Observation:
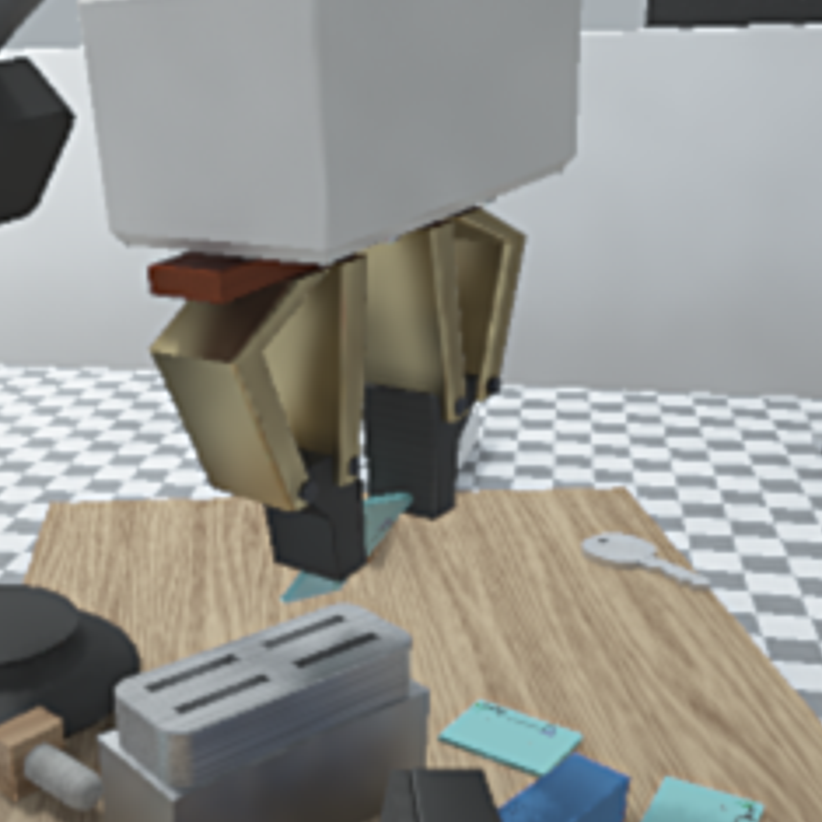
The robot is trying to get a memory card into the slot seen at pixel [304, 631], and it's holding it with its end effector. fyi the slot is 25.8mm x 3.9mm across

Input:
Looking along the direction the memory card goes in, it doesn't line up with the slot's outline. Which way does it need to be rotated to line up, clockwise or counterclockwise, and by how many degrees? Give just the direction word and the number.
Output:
clockwise 12
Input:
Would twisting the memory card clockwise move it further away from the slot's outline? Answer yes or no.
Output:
No
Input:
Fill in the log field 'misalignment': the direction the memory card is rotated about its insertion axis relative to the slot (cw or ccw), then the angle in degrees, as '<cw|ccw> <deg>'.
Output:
ccw 12
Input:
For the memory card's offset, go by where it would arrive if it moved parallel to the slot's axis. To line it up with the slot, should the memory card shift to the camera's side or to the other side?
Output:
the other side
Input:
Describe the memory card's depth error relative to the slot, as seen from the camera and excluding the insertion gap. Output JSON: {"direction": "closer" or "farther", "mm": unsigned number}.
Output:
{"direction": "closer", "mm": 4.5}
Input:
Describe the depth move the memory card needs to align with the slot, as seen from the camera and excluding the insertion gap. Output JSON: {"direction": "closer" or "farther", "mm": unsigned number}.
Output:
{"direction": "farther", "mm": 4.5}
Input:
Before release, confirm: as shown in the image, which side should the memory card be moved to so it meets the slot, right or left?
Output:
Left
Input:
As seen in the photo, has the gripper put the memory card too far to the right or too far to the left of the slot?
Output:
It has put it too far to the right.
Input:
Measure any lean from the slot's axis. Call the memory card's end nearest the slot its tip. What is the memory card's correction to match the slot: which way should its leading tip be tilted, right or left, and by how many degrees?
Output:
Right, 32 degrees
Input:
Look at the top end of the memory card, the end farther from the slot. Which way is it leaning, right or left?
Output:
Right
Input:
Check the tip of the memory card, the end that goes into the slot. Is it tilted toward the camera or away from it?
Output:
Away from it
